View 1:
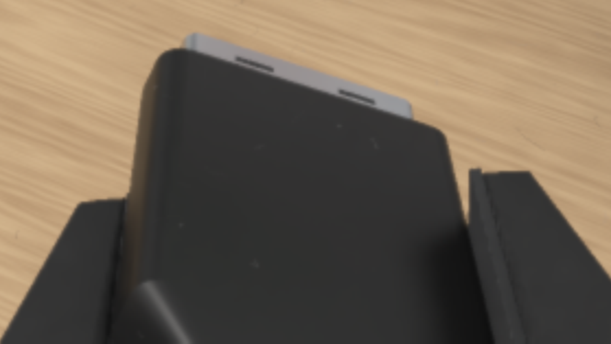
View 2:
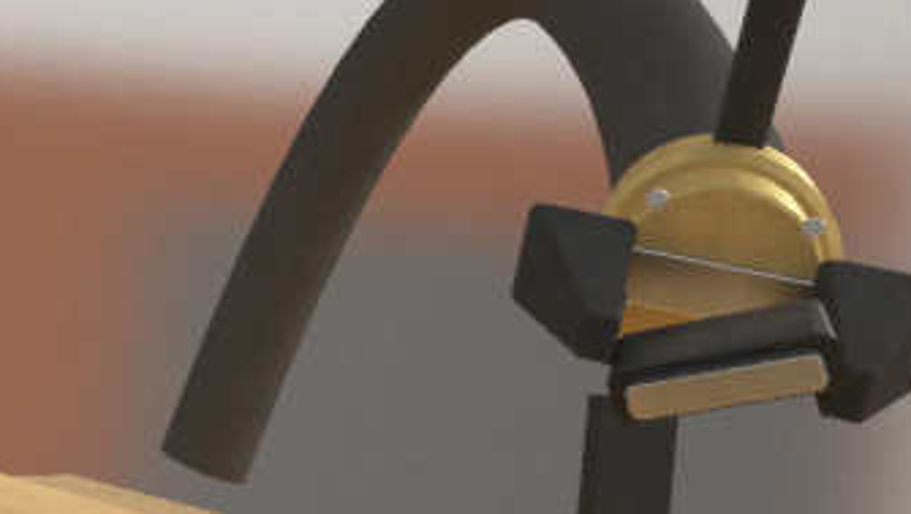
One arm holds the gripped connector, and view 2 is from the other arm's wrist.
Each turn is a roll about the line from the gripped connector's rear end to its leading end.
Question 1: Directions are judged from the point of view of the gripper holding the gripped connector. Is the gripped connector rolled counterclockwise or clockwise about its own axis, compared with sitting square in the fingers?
clockwise
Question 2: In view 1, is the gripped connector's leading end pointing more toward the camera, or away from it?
away
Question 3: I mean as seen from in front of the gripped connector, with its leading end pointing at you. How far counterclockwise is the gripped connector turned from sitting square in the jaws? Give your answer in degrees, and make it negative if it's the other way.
27
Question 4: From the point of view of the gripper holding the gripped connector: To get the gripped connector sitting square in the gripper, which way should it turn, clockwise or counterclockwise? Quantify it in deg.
27 deg counterclockwise
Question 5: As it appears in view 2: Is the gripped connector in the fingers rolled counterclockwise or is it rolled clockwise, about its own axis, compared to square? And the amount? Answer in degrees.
27 deg counterclockwise
